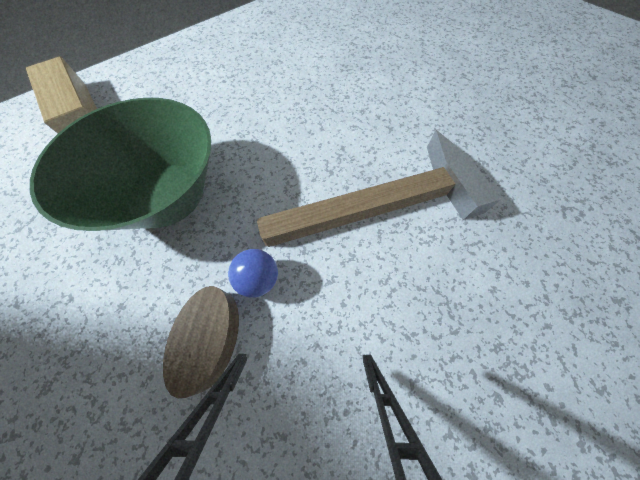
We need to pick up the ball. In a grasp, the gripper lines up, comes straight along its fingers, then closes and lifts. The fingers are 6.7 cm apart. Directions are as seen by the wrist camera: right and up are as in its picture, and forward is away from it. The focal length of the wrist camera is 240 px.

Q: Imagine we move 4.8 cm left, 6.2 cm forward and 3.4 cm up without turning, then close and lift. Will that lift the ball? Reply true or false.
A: false

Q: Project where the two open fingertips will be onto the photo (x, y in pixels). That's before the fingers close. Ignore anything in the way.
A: (211, 280) and (291, 280)

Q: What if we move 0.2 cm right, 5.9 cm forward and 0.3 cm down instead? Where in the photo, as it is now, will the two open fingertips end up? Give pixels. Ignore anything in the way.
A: (271, 325) and (352, 326)

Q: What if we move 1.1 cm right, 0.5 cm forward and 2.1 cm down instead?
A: (268, 388) and (380, 389)
